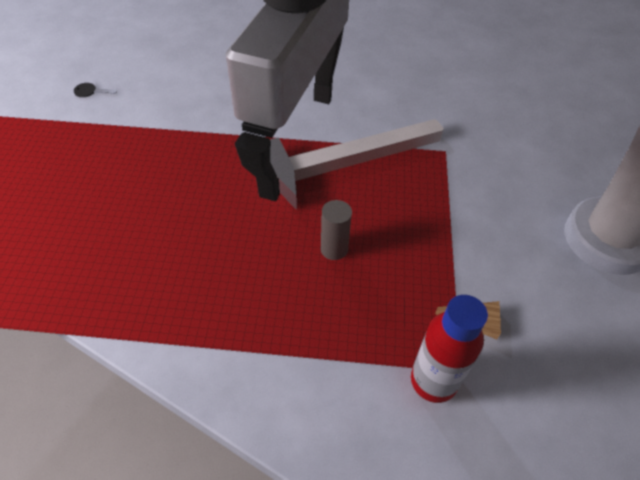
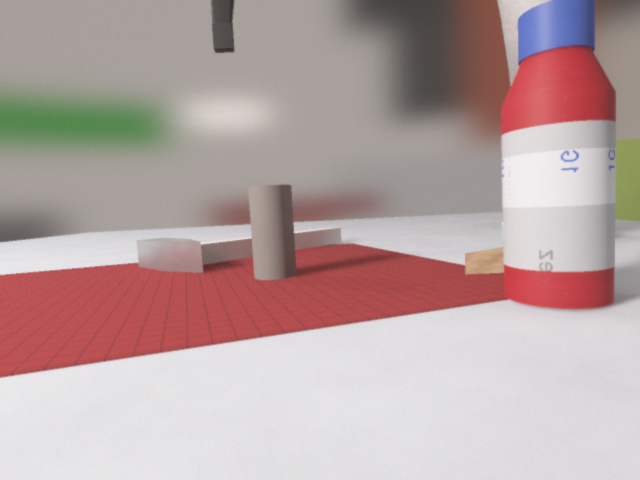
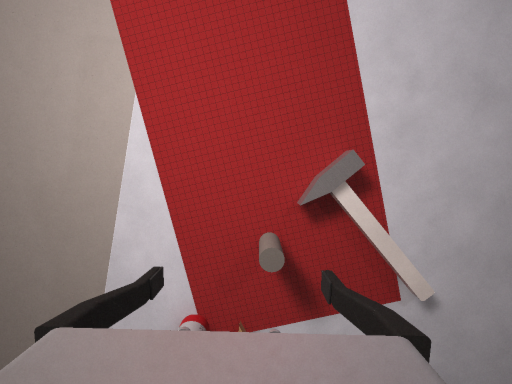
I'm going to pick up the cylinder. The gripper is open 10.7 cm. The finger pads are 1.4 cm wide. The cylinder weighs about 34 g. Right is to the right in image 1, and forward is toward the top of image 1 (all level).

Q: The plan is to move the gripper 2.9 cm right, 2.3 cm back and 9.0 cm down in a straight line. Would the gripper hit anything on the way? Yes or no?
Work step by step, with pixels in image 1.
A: Path of the gripper's tip: [298, 144] to [331, 238]
Height above the table: 15.9 cm to 6.9 cm
Nothing is in the way.
Answer: No
